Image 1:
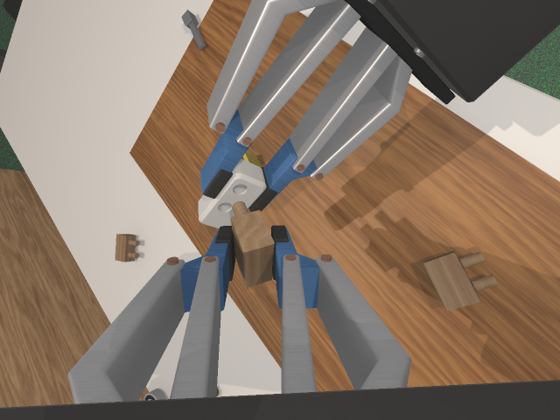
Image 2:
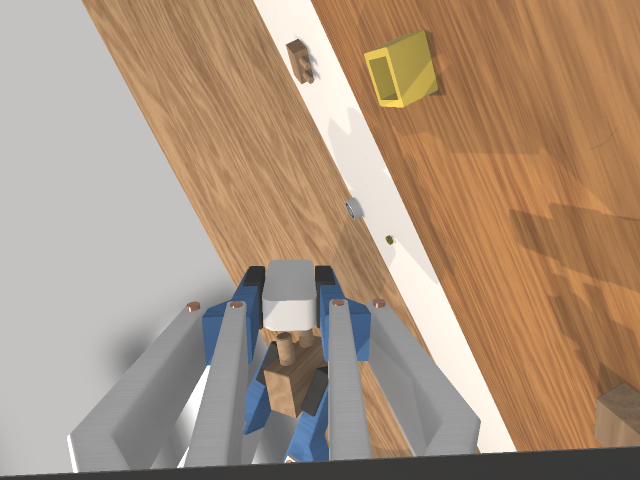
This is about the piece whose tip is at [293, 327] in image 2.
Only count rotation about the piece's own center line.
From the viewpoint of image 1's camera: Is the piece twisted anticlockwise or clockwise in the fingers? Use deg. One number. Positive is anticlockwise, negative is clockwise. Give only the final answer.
0
